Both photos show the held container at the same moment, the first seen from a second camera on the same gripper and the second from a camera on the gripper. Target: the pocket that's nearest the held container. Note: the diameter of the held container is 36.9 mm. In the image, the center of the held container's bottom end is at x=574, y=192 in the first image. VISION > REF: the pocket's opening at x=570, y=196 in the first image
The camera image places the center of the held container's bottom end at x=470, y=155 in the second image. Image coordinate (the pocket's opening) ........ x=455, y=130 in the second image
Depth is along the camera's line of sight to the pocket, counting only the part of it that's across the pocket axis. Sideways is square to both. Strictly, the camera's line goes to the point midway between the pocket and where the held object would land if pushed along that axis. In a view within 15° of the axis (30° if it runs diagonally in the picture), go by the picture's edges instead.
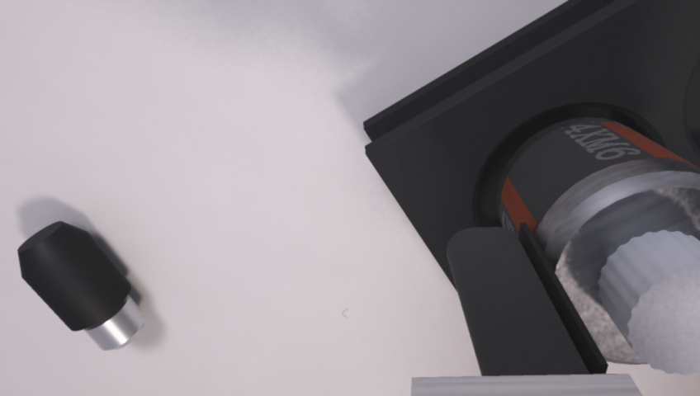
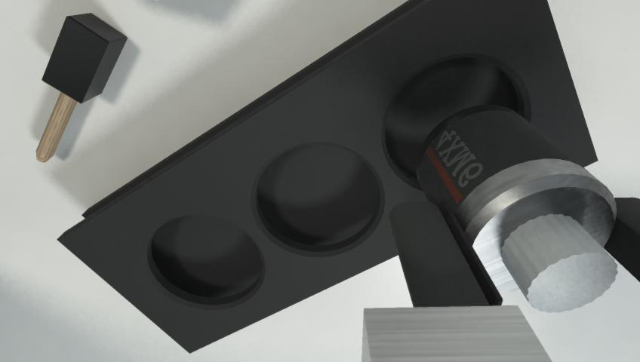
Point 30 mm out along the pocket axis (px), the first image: x=623, y=263
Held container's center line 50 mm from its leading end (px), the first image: x=682, y=309
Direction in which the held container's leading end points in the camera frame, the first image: [0.06, -0.36, 0.93]
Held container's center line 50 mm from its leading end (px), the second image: x=562, y=272
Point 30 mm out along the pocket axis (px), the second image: x=490, y=168
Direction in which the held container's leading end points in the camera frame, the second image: [-0.07, -0.56, 0.83]
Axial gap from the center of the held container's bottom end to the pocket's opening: 8.6 mm
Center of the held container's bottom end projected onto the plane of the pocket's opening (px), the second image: x=461, y=145
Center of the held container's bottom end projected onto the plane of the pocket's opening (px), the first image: x=561, y=176
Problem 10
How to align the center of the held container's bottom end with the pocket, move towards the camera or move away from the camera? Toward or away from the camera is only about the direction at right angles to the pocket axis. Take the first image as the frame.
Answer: Away
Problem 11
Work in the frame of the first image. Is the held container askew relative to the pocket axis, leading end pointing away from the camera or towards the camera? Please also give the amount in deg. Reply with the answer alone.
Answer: Away, 7°
